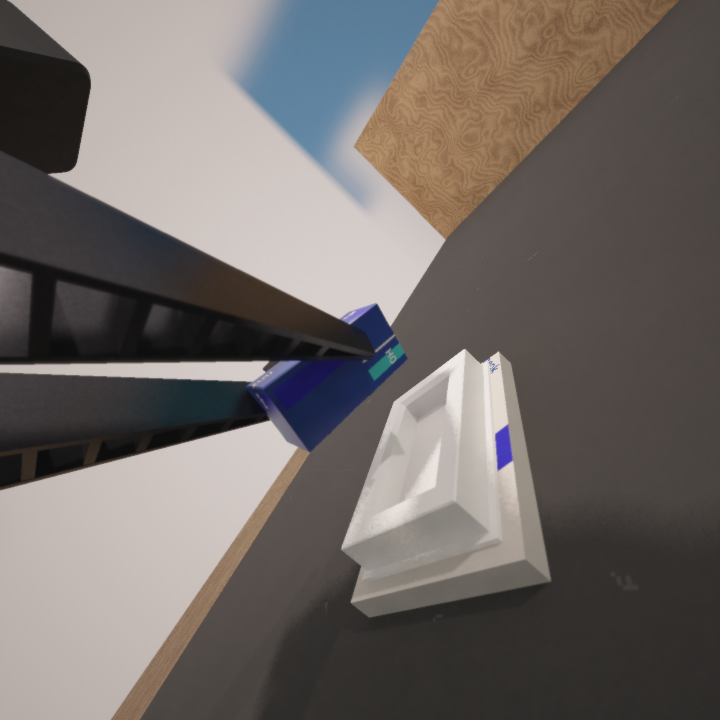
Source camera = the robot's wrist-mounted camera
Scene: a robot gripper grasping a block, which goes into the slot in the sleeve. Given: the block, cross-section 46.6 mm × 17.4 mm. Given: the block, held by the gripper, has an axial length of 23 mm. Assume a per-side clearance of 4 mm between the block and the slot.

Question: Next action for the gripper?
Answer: Swing the block's tail end 15.0° toward the bottom of the picture and 11.5° to the far side, pivoting on its leading end. Roll it 29.7° counterclockwise, as seen from its tail end. Move the block 5.7 mm toward the top of the picture and 2.9 mm to the near side. Then push it straight in.
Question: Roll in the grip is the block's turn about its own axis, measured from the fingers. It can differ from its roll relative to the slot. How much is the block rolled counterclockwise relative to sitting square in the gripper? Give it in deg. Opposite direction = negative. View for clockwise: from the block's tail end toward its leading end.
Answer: -29.6
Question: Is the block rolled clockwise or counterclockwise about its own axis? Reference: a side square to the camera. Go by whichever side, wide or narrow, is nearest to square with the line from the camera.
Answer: counterclockwise
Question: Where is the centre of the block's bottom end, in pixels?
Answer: (350, 399)
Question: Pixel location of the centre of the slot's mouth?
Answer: (412, 432)
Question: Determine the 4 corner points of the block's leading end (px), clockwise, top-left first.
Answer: (289, 442), (378, 362), (406, 360), (310, 452)
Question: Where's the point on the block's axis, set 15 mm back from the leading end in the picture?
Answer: (327, 363)
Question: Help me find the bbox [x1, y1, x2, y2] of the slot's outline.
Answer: [367, 371, 446, 513]
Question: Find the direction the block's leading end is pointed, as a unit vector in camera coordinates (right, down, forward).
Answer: [0.50, 0.82, 0.28]
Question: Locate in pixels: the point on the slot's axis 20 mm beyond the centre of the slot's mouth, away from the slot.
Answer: (369, 394)
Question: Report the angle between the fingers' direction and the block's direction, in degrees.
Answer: 54.7°
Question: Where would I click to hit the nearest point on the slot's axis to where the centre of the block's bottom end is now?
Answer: (362, 388)
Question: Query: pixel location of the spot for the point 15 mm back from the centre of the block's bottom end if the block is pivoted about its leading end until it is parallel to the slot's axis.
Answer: (317, 370)
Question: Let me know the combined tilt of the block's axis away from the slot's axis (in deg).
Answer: 18.9°
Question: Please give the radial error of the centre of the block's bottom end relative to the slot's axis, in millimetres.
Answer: 6.4 mm
